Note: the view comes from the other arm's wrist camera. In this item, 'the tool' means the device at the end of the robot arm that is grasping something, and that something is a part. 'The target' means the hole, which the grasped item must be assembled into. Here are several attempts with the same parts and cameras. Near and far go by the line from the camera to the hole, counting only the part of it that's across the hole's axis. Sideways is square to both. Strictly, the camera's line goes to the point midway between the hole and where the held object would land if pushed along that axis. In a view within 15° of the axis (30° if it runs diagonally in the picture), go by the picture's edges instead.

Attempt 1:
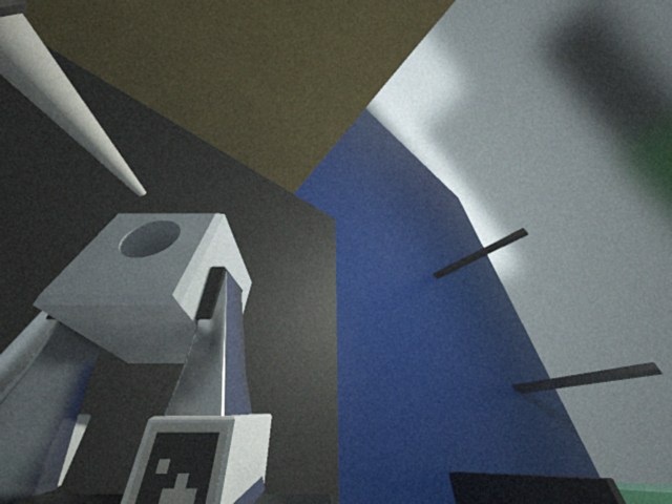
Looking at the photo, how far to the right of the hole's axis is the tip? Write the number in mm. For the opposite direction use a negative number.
4.6

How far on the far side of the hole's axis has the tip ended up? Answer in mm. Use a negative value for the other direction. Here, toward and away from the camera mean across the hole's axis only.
4.1
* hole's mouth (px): (150, 237)
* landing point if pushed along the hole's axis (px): (162, 224)
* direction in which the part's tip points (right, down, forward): [0.15, 0.63, 0.76]
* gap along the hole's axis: 11.4 mm

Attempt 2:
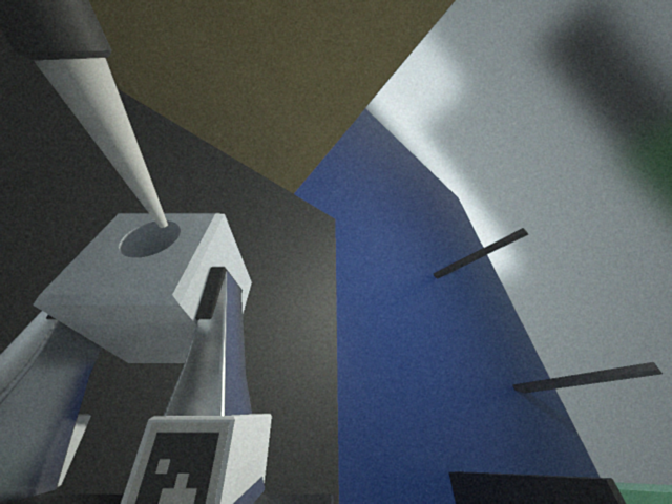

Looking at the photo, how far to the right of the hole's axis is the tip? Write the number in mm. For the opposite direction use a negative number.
4.5

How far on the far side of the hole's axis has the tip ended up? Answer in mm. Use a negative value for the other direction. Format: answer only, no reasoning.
-6.6

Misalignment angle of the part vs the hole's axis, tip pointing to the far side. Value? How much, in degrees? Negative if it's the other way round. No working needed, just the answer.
-6
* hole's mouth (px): (150, 237)
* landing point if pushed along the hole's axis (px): (173, 241)
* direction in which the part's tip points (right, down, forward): [0.02, 0.76, 0.64]
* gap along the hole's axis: 6.2 mm

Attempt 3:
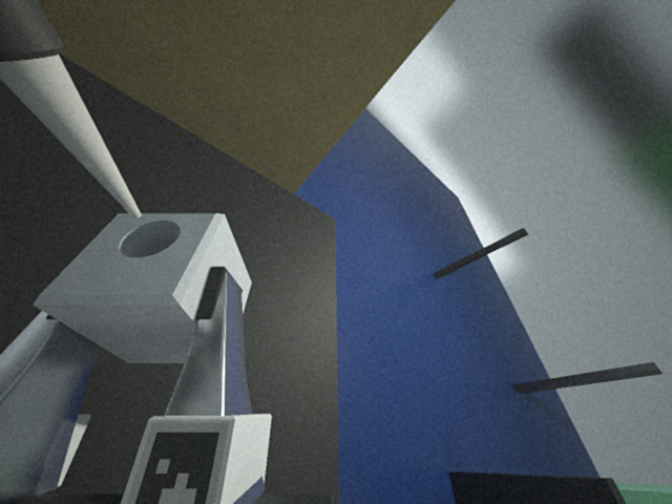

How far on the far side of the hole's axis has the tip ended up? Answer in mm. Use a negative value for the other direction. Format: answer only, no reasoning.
2.7

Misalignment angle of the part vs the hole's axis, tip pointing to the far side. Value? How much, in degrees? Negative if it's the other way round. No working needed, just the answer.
0
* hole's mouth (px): (150, 237)
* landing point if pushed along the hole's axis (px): (149, 232)
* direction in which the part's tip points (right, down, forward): [0.00, 0.69, 0.73]
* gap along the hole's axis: 6.4 mm

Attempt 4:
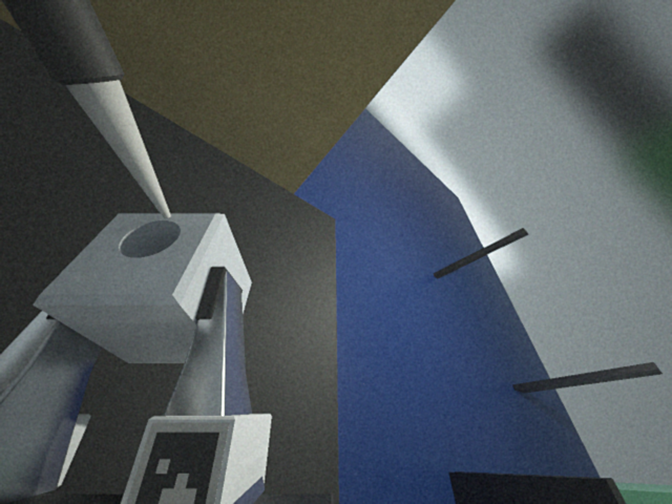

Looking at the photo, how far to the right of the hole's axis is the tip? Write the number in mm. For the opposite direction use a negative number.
7.1

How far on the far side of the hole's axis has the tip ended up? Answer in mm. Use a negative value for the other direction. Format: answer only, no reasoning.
6.9

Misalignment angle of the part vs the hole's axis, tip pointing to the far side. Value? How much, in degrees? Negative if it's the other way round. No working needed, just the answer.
-6
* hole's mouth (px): (150, 237)
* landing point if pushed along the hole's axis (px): (167, 217)
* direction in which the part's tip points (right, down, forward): [0.04, 0.76, 0.65]
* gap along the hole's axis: 0.3 mm

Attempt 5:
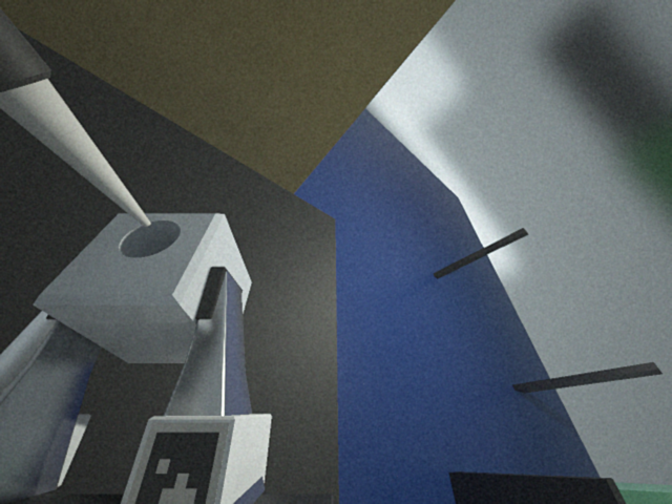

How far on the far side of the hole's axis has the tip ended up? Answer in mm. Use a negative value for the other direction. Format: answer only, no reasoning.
4.2
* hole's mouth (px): (150, 237)
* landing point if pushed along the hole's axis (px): (150, 229)
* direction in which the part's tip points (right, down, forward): [0.16, 0.67, 0.73]
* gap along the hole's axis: 1.9 mm

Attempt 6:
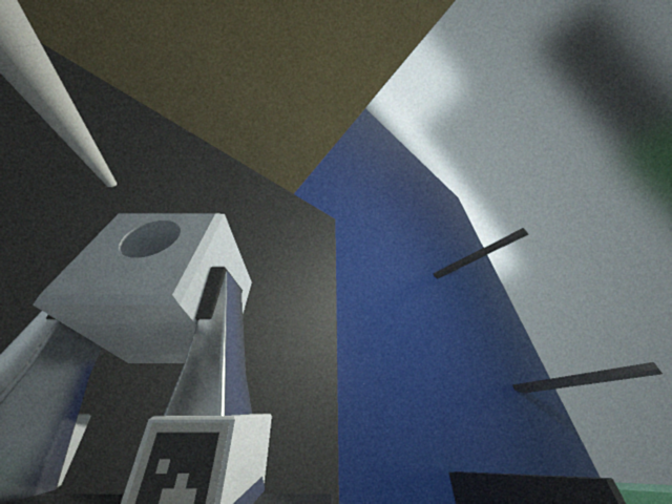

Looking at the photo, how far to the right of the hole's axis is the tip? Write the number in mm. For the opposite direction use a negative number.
0.0

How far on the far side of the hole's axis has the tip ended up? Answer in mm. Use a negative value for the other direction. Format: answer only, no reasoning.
2.3

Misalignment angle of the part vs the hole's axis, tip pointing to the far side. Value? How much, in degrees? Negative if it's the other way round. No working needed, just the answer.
0
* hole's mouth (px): (150, 237)
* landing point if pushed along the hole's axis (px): (148, 234)
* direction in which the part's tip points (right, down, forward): [0.00, 0.69, 0.73]
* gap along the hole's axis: 17.0 mm

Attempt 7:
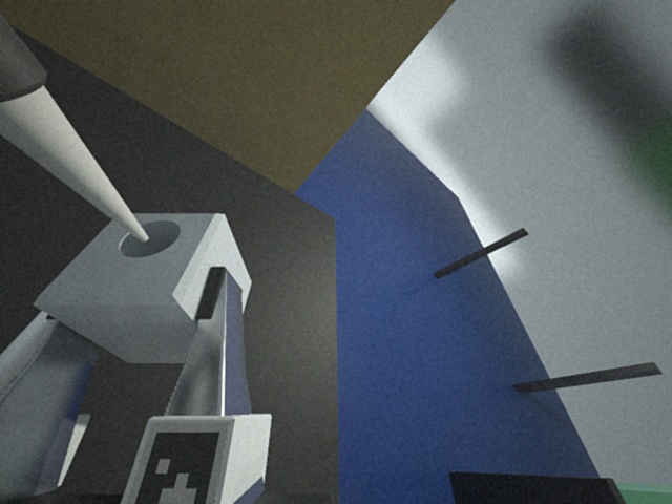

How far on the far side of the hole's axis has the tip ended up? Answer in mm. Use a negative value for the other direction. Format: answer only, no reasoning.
-5.5

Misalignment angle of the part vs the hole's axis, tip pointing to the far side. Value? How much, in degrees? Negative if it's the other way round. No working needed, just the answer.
5
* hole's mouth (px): (150, 237)
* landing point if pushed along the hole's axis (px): (152, 249)
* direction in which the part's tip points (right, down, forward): [0.00, 0.59, 0.81]
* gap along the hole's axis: 4.1 mm

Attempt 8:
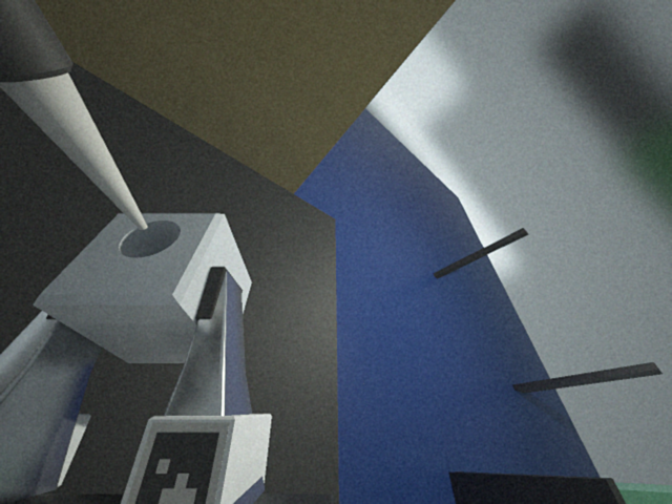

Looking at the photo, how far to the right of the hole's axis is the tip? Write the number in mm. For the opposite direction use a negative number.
0.0

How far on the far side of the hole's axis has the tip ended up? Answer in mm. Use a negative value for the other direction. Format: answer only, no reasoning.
0.0

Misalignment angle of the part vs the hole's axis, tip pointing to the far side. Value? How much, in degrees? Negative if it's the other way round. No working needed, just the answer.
0
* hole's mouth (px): (150, 237)
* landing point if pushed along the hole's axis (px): (150, 237)
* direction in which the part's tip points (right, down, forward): [0.00, 0.69, 0.73]
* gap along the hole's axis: 4.0 mm
